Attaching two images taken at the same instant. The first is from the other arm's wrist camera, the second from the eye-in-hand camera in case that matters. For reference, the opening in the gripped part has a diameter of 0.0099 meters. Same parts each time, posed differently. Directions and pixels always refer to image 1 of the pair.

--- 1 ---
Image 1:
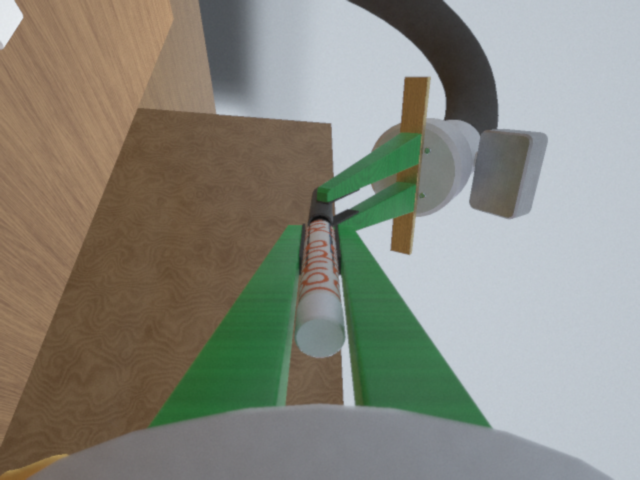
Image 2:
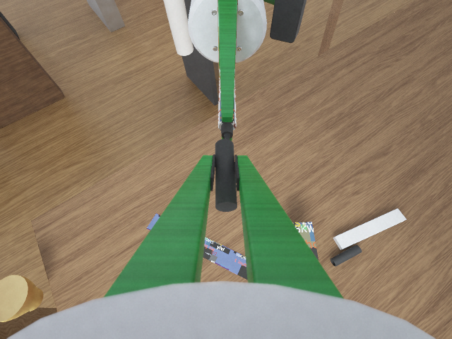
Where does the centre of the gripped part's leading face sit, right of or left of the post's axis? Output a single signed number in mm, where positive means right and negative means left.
0.1

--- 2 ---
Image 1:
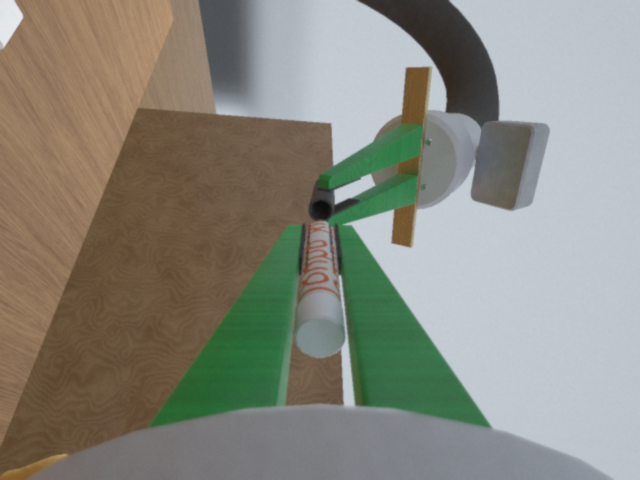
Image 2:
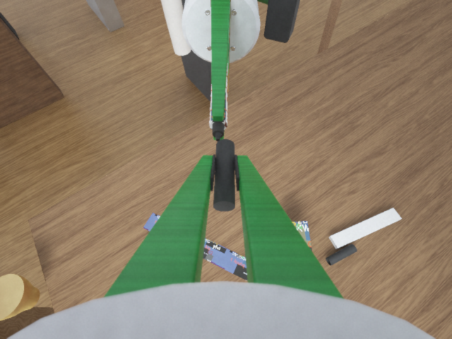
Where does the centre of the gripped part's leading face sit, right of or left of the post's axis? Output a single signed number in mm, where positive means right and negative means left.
0.5

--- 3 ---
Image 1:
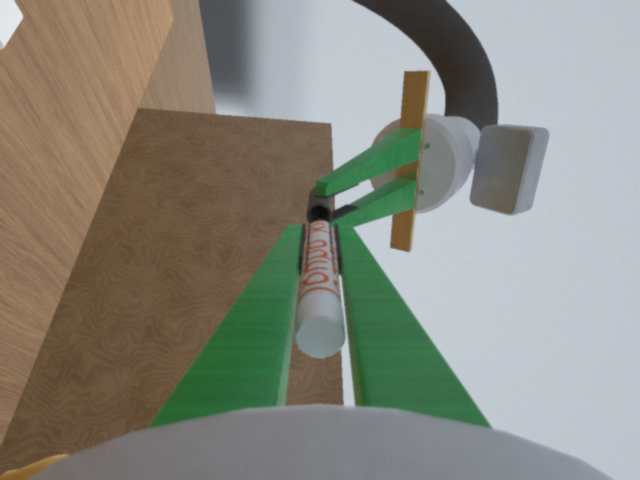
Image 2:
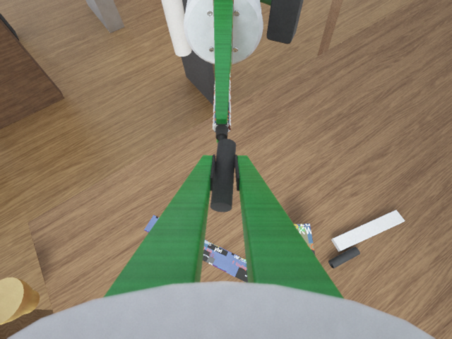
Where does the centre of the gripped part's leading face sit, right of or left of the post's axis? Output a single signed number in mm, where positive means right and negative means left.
-0.4

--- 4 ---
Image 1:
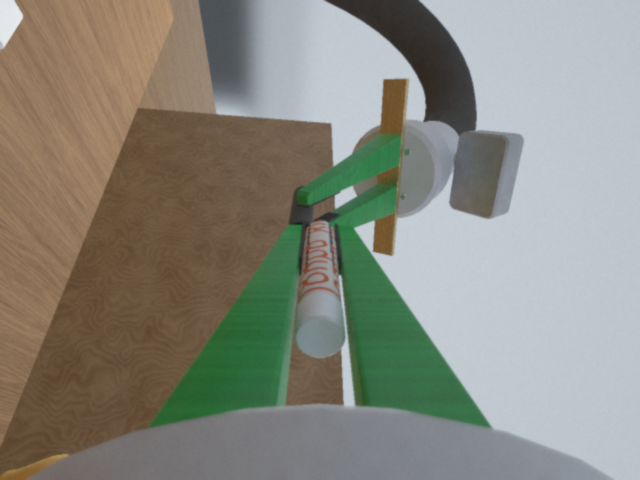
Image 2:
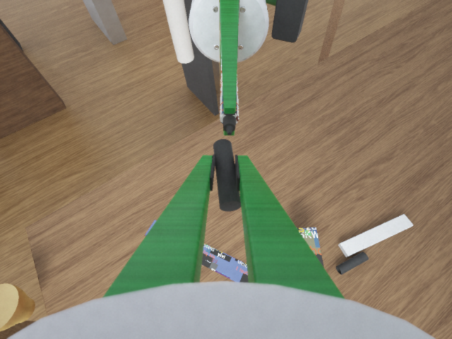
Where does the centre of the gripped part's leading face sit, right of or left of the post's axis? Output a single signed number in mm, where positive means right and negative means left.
-9.0

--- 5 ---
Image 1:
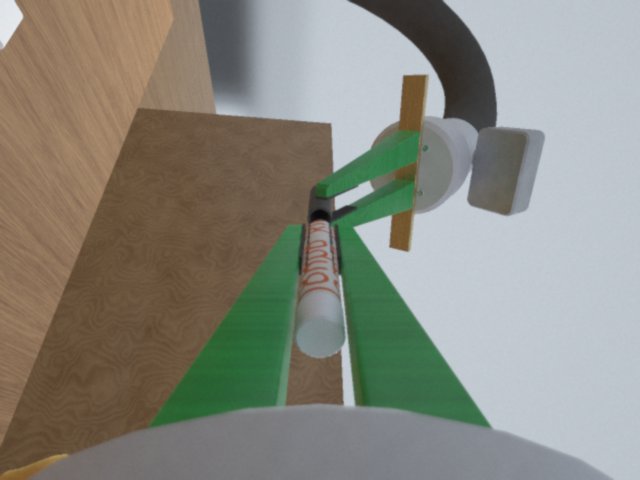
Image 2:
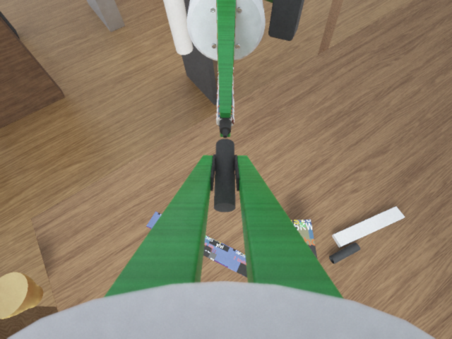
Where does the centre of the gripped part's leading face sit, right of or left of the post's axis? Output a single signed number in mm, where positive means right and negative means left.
0.0

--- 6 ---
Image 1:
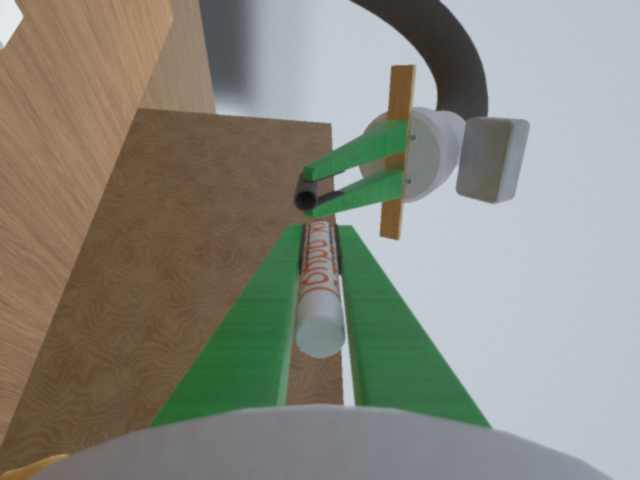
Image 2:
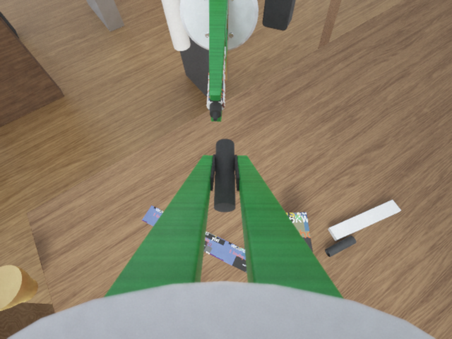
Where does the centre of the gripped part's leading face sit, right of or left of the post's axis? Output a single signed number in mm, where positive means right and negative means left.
-7.4
